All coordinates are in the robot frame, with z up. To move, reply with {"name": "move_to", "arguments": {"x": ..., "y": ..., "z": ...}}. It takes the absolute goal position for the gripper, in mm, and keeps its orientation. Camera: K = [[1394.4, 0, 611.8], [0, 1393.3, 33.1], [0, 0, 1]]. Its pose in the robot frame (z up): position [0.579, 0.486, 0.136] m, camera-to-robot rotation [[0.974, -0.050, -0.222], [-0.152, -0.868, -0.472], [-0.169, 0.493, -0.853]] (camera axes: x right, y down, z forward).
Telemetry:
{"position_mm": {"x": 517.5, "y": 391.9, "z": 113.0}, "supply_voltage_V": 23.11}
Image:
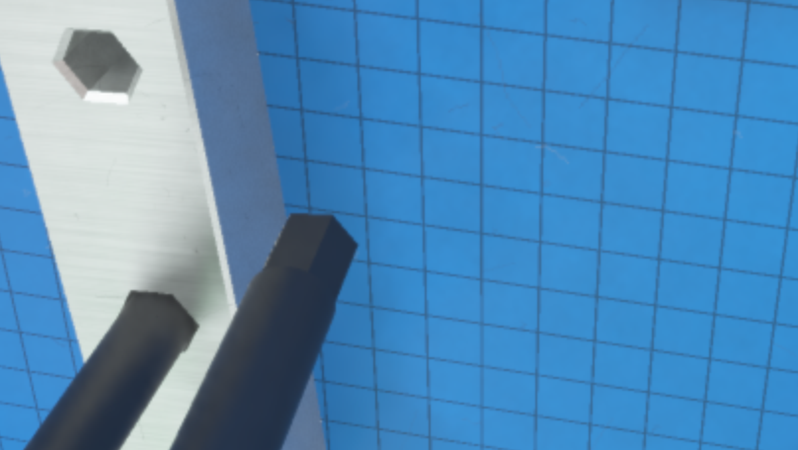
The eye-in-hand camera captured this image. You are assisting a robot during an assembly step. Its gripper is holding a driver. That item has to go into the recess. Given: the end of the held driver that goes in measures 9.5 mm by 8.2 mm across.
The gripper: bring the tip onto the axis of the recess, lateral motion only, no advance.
{"name": "move_to", "arguments": {"x": 488.8, "y": 408.2, "z": 113.0}}
